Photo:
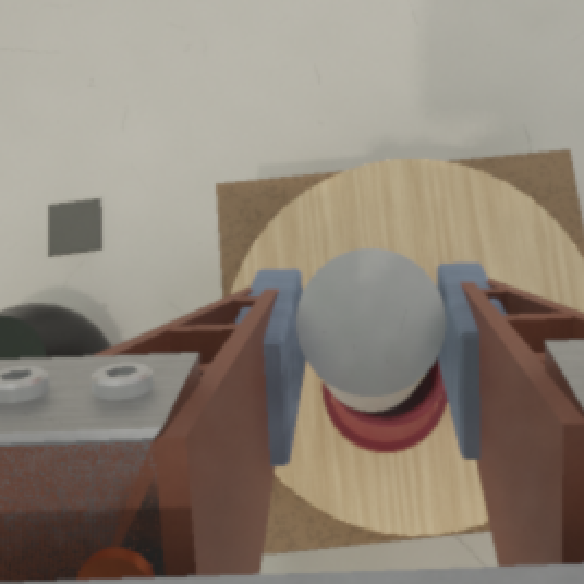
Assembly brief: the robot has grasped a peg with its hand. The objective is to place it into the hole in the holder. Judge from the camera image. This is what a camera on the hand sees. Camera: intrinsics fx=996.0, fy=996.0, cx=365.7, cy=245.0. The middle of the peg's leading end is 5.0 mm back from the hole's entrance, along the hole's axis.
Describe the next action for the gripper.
Swing the peg's rear end 6° toward the top of the picture, pivoting on its leading end. Shift the peg 3 mm right. Then guide it straight in.
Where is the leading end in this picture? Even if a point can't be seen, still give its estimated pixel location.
(371, 358)
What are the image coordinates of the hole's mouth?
(386, 364)
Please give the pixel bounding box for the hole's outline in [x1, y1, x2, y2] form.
[334, 313, 438, 416]
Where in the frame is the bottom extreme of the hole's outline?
(386, 416)
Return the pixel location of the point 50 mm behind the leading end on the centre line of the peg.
(371, 330)
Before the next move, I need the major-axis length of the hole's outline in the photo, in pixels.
103 px
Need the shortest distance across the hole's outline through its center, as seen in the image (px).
102 px
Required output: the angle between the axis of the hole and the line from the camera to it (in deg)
10°
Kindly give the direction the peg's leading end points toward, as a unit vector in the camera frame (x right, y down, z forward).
[0.01, 0.20, 0.98]
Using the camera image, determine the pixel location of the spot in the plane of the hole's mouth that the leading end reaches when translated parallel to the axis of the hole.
(371, 363)
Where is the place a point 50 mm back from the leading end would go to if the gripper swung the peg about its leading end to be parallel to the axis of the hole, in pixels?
(369, 297)
